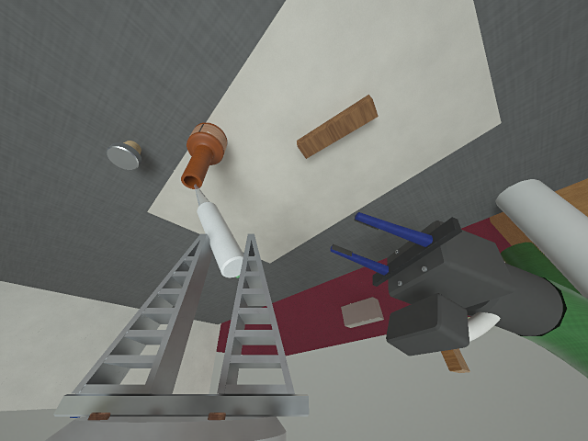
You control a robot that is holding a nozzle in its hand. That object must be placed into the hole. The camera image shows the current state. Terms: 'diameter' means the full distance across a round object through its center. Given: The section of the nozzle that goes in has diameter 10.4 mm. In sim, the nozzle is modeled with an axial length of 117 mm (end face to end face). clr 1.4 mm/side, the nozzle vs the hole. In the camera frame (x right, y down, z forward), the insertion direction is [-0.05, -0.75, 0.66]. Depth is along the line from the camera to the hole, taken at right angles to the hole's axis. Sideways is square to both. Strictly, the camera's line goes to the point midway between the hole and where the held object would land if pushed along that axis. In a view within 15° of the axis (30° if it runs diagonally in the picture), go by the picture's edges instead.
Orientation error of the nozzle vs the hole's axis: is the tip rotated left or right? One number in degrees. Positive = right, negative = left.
-16
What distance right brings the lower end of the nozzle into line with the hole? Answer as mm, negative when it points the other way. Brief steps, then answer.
Tip at (195, 185), hole at (191, 181)
Gap along the axis ≈ 1.6 mm
Pushed straight in, it lands at (195, 184)
Its miss has a component of 4.8 px right
Scale that way ≈ 1.21 px/mm
Offset = 4.8 / 1.21 = 4.0 mm
Answer: -4.0
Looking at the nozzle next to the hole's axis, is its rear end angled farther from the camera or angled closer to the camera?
Closer
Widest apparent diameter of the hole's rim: 16 px
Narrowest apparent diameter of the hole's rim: 10 px
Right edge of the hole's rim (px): (198, 184)
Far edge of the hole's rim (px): (189, 186)
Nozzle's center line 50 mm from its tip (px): (207, 210)
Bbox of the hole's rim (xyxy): [183, 175, 199, 187]
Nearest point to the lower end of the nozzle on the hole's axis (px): (191, 182)
